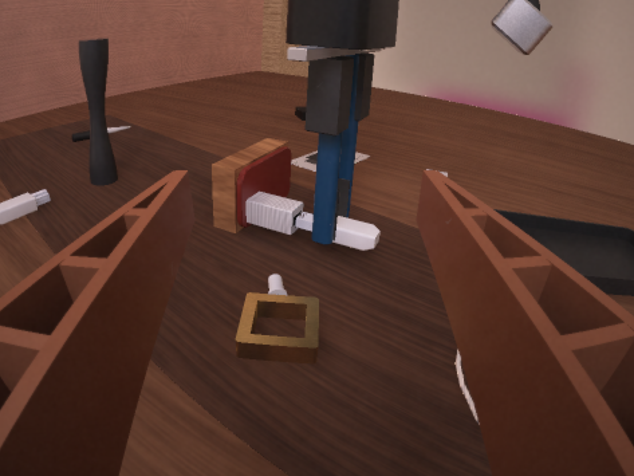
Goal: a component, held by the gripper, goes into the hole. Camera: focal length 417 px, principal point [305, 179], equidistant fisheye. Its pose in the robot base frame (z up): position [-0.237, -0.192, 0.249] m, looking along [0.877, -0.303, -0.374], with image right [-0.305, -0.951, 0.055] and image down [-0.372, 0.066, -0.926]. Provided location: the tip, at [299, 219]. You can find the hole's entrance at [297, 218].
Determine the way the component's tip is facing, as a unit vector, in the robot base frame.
[0.69, 0.73, 0.00]

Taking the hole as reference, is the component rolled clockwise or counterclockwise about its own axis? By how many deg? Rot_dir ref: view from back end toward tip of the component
Unclear from this view: probably between 25 deg clockwise and 13 deg counterclockwise. A closer look or another angle would help.

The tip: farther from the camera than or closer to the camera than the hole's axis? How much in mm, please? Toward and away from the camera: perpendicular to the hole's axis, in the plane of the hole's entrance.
Unclear from this view: probably between 4 mm closer and 7 mm farther. I'd look again from closer, or from another side.

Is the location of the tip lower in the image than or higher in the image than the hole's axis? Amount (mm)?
0 mm

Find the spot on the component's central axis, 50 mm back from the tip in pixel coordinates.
[367, 237]

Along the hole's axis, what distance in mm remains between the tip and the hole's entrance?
2 mm

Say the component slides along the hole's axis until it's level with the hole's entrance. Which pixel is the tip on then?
[297, 218]

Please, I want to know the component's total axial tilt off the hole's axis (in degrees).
0 deg
